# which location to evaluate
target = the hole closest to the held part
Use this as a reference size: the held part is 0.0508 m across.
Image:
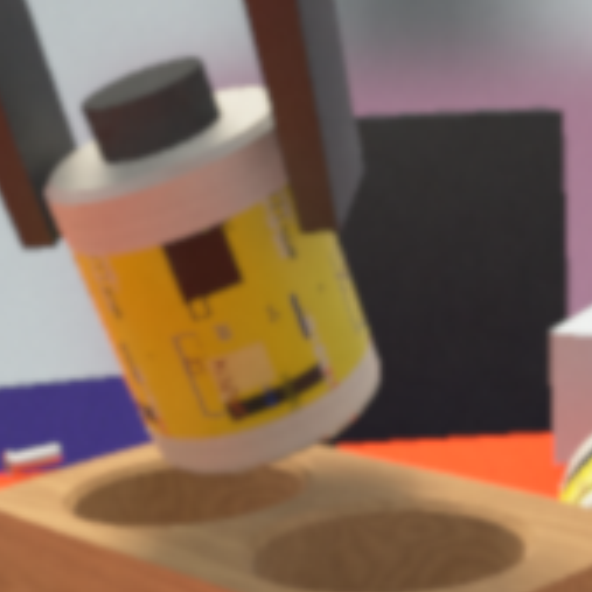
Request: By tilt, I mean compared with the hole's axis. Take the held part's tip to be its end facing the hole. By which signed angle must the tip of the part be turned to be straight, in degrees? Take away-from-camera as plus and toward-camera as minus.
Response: -13°
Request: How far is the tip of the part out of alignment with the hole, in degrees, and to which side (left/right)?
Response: 15 degrees, right
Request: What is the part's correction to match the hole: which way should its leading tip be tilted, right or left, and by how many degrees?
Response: Left, 15 degrees
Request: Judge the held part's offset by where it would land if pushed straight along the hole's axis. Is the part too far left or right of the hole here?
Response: right
